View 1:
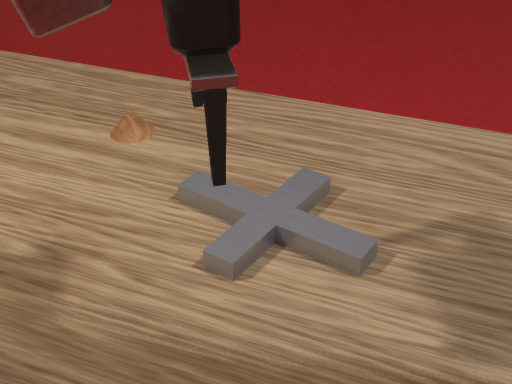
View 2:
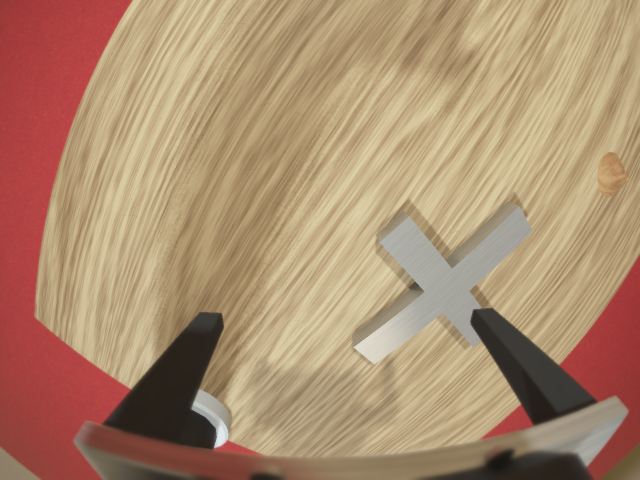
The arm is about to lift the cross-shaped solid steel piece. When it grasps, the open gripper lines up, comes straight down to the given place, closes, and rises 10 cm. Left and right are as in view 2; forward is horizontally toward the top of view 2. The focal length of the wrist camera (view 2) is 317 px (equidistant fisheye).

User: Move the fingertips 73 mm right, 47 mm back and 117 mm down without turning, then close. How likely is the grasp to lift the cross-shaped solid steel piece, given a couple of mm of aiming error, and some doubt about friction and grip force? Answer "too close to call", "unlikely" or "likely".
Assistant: too close to call

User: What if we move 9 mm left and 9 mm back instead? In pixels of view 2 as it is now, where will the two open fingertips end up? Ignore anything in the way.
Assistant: [202, 340] and [443, 339]

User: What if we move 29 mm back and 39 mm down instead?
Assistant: [254, 325] and [425, 323]
